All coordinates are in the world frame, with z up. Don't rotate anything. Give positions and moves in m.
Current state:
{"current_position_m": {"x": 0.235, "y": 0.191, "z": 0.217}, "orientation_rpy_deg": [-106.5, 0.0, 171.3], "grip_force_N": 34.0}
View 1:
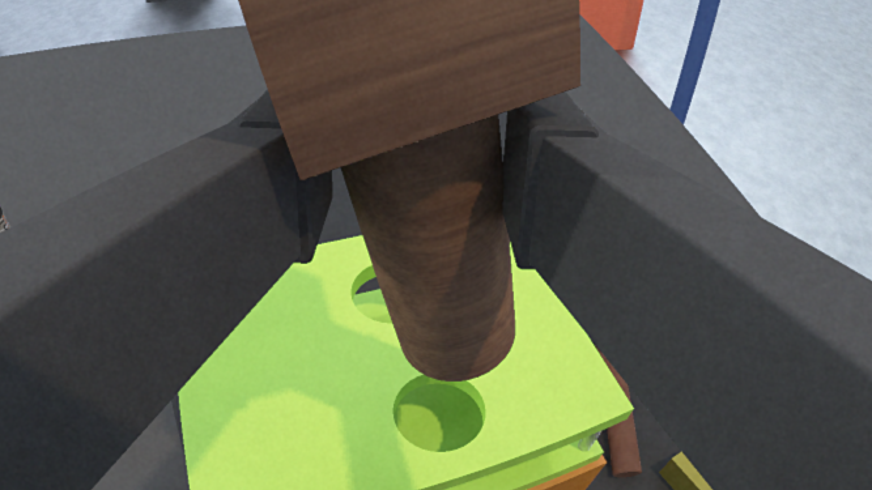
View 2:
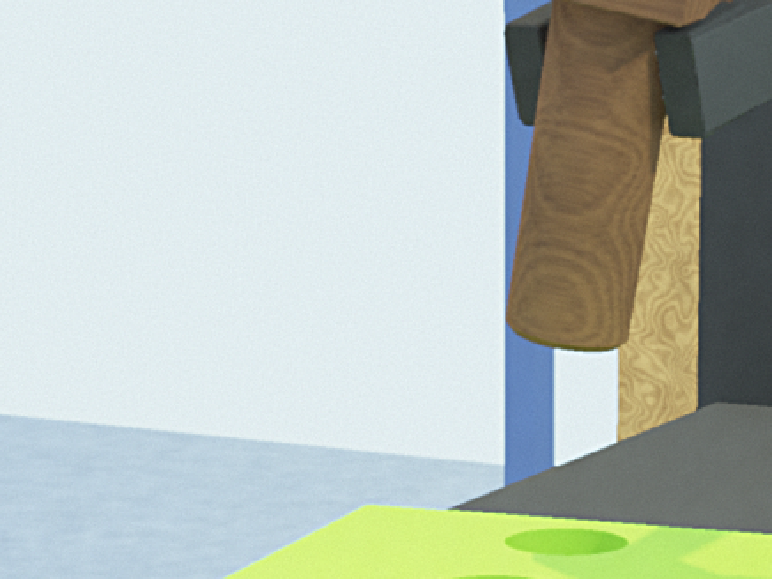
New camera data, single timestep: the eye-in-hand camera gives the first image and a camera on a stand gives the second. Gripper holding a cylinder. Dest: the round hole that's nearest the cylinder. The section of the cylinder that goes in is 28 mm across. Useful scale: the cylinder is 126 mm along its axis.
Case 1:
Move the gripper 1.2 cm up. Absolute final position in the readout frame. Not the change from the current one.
{"x": 0.235, "y": 0.191, "z": 0.229}
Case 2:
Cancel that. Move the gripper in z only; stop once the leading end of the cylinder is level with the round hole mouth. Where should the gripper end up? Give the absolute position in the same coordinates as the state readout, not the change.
{"x": 0.235, "y": 0.191, "z": 0.171}
